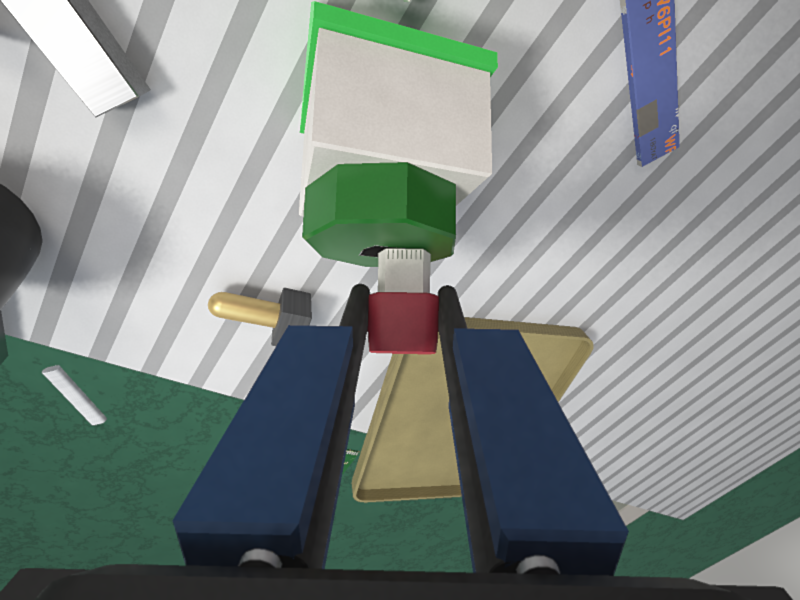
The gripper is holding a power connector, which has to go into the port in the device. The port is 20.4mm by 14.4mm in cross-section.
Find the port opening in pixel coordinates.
(388, 252)
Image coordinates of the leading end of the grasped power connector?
(404, 254)
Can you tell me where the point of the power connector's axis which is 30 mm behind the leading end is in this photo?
(403, 331)
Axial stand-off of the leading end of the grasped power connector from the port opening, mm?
1.2 mm
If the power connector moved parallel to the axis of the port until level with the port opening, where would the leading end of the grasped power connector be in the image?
(404, 251)
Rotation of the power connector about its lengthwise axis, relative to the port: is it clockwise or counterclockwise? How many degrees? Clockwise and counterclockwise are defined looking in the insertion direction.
Counterclockwise, 18°
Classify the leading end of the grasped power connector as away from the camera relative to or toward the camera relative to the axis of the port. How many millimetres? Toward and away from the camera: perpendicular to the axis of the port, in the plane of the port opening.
Toward, 3.0 mm
